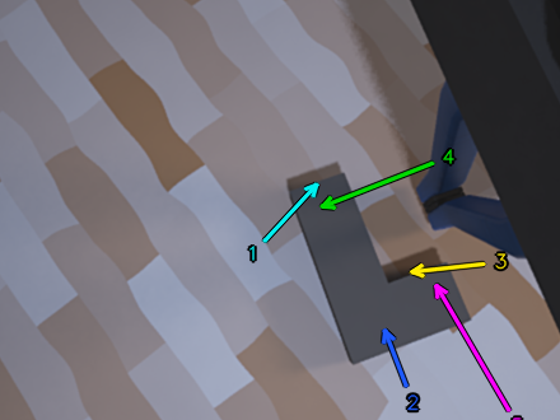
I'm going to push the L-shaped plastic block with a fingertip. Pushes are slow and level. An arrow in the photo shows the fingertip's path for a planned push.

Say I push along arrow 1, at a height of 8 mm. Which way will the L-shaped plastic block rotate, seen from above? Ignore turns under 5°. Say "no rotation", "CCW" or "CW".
CW
